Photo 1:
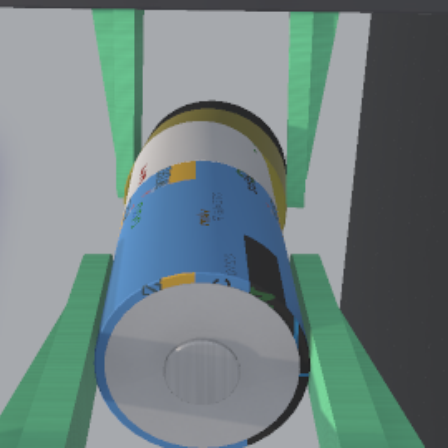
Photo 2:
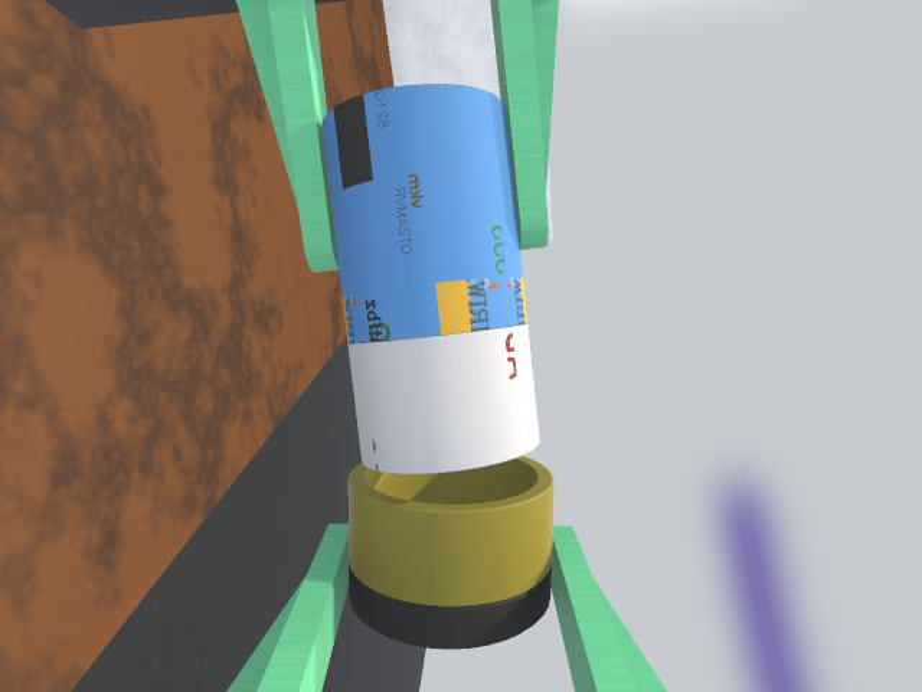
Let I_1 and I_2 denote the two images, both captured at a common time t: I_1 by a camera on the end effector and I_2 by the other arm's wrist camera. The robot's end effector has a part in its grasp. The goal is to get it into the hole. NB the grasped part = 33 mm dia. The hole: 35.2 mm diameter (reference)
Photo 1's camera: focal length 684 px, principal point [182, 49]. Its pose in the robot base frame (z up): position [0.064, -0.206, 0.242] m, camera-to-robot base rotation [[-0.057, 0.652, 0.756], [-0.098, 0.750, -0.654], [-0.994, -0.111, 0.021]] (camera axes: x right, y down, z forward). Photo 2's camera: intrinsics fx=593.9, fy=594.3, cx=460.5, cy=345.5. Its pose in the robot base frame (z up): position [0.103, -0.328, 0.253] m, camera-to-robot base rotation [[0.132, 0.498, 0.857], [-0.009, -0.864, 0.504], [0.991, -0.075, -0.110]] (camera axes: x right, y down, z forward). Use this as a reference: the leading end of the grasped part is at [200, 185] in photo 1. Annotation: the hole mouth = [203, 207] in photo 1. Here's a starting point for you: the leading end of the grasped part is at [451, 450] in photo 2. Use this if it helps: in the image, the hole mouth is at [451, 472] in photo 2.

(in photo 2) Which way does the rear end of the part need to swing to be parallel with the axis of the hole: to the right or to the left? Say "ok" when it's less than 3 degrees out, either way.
right
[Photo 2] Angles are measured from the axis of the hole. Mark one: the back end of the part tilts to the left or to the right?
left
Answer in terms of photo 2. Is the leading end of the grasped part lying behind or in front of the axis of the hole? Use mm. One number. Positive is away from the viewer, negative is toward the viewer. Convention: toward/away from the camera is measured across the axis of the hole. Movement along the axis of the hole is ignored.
-9.1
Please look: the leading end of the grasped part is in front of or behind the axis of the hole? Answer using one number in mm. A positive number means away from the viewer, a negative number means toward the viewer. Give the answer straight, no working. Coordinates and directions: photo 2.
-9.1
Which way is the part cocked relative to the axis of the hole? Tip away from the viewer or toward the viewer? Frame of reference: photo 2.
toward
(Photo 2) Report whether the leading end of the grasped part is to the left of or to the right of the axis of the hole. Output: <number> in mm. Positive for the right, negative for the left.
-0.1
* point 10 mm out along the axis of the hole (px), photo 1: [198, 225]
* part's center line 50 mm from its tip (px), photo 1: [201, 321]
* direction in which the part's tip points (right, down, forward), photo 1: [0.02, -0.27, 0.96]
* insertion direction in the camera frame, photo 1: [0.14, -0.21, 0.97]
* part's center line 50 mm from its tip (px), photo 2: [421, 180]
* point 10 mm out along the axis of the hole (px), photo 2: [452, 424]
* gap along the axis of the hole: 7.2 mm
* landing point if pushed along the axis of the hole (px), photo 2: [450, 487]
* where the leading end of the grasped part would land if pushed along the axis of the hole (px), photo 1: [203, 173]
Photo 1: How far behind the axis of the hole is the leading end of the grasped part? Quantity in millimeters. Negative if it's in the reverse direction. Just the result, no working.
-8.8
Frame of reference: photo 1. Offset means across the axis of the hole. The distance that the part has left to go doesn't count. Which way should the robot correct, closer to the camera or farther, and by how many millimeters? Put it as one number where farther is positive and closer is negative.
+8.8 mm
